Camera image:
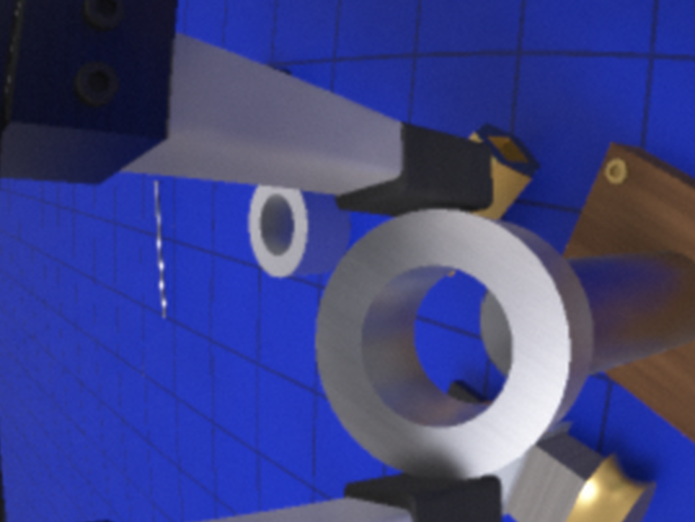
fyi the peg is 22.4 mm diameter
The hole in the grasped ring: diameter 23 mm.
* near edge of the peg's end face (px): (564, 319)
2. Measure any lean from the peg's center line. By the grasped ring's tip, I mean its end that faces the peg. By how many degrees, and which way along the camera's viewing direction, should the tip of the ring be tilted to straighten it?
23° toward the camera
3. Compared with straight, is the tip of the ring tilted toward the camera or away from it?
The tip is tilted 23° away from the camera.
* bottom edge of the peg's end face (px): (531, 380)
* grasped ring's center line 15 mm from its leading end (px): (446, 344)
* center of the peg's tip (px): (521, 327)
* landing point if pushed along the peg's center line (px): (507, 330)
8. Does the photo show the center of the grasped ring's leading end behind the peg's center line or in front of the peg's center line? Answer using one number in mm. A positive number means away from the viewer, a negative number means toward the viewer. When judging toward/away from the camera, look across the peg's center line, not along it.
3
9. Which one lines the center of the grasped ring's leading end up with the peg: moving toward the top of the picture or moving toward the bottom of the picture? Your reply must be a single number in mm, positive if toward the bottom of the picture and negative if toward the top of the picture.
0
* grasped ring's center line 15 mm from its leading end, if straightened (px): (412, 348)
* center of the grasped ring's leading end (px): (478, 335)
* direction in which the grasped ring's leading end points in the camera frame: [0.36, -0.11, 0.93]
